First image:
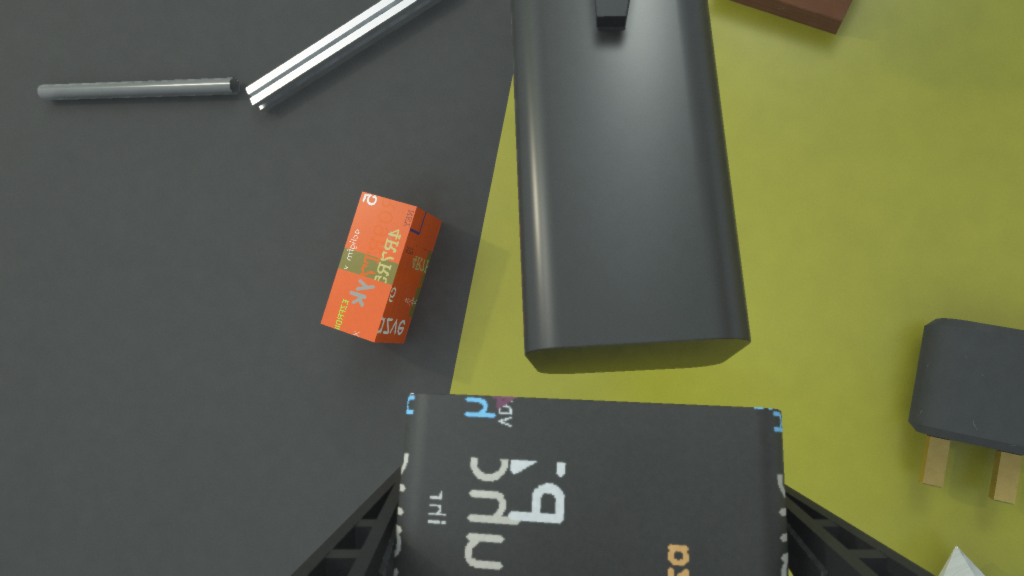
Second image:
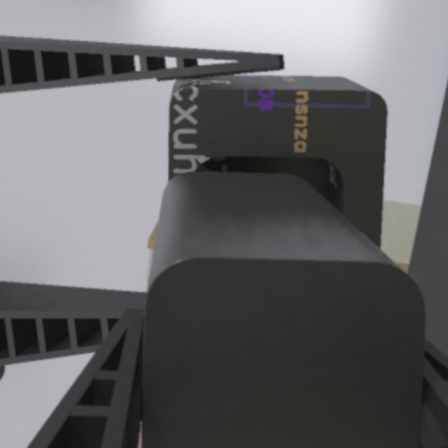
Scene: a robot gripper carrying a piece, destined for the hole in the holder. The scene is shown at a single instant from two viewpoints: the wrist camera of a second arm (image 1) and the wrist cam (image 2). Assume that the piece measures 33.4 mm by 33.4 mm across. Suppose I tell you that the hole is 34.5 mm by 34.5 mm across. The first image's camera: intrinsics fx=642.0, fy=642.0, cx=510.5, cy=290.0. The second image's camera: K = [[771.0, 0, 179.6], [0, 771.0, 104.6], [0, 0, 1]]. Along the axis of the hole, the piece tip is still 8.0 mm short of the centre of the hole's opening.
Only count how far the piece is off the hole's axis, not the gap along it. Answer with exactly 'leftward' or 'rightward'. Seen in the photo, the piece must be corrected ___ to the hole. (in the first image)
leftward
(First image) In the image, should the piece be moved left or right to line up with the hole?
Left
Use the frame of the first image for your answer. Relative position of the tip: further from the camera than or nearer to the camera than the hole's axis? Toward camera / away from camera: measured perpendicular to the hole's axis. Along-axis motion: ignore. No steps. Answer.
Nearer
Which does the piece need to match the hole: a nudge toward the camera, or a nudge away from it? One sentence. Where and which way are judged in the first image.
It needs a nudge away from the camera.
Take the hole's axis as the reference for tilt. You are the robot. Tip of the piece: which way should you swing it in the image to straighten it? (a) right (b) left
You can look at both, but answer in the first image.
b
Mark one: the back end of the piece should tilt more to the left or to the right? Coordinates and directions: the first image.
right
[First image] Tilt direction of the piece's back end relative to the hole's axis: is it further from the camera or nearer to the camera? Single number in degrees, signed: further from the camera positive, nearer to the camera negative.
0
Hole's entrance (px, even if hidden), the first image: (619, 409)
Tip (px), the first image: (631, 359)
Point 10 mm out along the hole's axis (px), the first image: (619, 352)
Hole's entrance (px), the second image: (266, 230)
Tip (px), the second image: (237, 248)
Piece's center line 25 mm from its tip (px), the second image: (246, 280)
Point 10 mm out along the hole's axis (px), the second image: (270, 244)
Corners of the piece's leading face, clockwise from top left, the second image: (162, 170), (316, 174), (311, 326), (158, 322)
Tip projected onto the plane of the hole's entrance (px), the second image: (235, 237)
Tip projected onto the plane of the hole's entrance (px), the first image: (631, 408)
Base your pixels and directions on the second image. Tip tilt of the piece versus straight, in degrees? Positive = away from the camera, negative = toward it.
+5°
